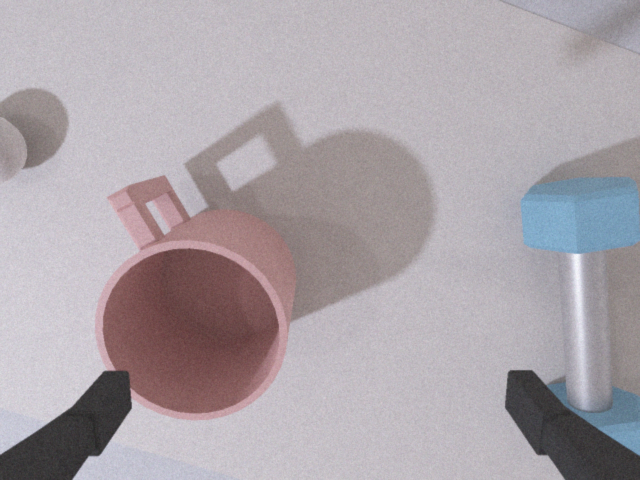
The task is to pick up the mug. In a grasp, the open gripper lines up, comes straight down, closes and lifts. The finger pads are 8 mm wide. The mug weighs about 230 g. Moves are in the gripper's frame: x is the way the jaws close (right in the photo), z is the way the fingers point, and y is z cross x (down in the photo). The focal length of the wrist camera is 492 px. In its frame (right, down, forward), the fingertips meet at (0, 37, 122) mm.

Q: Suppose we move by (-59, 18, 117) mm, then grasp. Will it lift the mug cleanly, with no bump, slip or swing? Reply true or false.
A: true

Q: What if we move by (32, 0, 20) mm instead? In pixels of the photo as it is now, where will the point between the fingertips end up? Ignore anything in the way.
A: (427, 353)

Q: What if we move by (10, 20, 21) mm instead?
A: (352, 413)
